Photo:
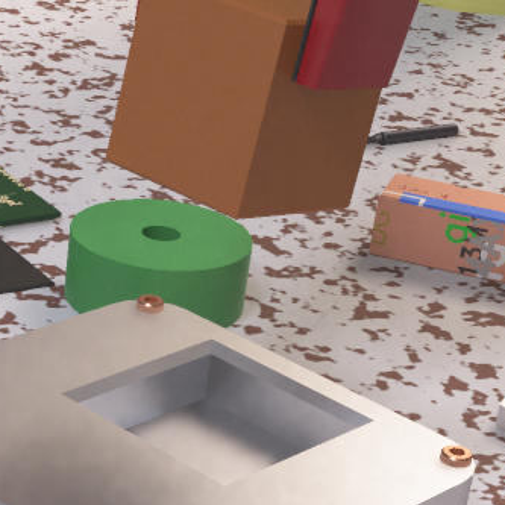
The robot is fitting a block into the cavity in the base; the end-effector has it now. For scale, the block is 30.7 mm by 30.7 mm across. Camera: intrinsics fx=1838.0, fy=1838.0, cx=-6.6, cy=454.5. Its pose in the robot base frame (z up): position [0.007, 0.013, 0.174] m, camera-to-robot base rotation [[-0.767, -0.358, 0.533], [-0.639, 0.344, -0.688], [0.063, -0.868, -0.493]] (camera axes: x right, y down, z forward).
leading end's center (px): (226, 186)
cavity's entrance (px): (217, 407)
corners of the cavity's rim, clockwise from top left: (75, 394), (212, 344), (359, 419), (223, 478)
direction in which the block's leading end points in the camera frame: [-0.19, 0.90, 0.40]
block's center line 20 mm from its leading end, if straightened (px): (241, 74)
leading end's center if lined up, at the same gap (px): (247, 195)
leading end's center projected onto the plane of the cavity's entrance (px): (198, 396)

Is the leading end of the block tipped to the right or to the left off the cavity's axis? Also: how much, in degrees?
6° left

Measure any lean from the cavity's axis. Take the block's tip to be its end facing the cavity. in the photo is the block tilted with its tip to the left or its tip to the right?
left

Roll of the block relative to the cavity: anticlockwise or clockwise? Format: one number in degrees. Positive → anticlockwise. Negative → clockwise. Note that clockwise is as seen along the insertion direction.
0

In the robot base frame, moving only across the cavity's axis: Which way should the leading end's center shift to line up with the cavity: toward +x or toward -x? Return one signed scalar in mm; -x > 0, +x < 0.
+4.9

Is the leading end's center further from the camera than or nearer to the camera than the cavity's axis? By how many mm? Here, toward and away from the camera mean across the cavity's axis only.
3.3 mm further

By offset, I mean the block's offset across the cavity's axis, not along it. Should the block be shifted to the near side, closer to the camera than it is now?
Yes

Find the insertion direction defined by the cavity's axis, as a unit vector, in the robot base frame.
[0.00, 0.00, -1.00]

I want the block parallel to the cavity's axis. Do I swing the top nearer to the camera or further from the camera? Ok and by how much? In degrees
7° nearer

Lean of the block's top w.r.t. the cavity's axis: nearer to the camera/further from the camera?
further

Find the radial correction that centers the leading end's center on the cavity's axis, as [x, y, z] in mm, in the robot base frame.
[-4.9, 0.9, 0.0]

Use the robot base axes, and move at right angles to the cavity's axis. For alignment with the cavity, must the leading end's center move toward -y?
no

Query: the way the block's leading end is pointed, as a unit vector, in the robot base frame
[0.04, 0.15, -0.99]
